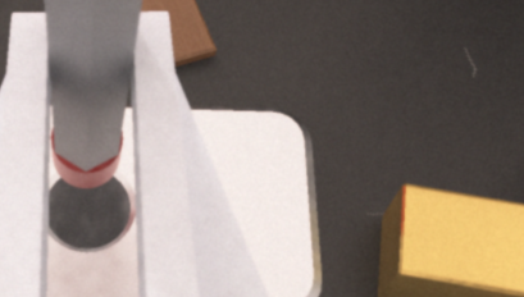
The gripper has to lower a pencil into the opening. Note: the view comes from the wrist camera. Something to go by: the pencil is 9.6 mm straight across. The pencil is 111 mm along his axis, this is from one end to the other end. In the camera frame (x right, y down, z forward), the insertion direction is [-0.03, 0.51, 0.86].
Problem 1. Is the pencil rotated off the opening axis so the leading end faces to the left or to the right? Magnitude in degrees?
1° left
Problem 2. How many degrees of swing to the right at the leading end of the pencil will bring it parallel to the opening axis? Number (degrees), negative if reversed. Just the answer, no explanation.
1
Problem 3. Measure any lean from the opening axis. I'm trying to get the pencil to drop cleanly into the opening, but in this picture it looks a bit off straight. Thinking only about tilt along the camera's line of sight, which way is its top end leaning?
Toward the camera
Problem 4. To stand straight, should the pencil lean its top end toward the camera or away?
away
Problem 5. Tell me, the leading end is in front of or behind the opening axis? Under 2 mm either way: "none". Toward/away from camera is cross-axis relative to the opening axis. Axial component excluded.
none
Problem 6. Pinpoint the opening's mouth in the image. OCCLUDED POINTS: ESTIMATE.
[87, 205]
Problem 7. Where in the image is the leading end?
[86, 156]
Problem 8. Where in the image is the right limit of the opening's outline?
[130, 204]
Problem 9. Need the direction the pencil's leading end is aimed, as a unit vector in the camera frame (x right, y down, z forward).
[-0.05, 0.36, 0.93]
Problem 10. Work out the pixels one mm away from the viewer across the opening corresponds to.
6.0
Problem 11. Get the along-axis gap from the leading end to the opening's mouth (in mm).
20
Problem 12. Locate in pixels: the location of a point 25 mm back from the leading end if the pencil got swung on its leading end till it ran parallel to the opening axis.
[84, 72]
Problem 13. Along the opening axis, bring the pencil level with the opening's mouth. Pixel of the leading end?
[87, 208]
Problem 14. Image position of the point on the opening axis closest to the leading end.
[86, 152]
